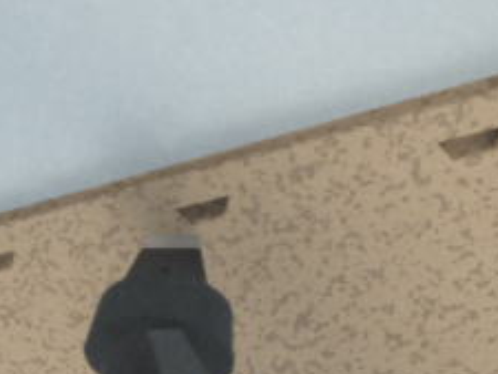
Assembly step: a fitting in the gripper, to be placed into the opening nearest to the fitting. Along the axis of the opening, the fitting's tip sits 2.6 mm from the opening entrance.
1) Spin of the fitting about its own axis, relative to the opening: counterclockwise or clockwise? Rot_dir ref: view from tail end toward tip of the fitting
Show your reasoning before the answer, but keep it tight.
Across its tip, its midline runs from [150, 242] to [199, 242]
Matched to the opening, that would run from [151, 246] to [198, 238]
So it's rolled about 11° clockwise
So: clockwise
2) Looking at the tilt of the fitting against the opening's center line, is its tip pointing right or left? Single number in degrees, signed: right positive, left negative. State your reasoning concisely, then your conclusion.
Tip at [174, 242]
30 mm back along its center line: [164, 305]
If it were straight, that would be at [182, 302]
The difference has a component of 18.8 px left
At about 4.76 px/mm, that's 18.8 / 4.76 = 3.9 mm
Its tail end leans asin(3.9 / 30) = 7° that way, so its tip points right
So: +7
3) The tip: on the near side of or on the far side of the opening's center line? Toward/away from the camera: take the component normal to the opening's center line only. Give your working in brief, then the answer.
Tip at [174, 242], opening at [204, 211]
Gap along the axis ≈ 2.6 mm
Pushed straight in, it lands at [173, 238]
Its miss has a component of 21.0 px to the far side
Scale that way ≈ 3.48 px/mm
Offset = 21.0 / 3.48 = 6.0 mm
So: far side
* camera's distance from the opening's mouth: 15.4 cm
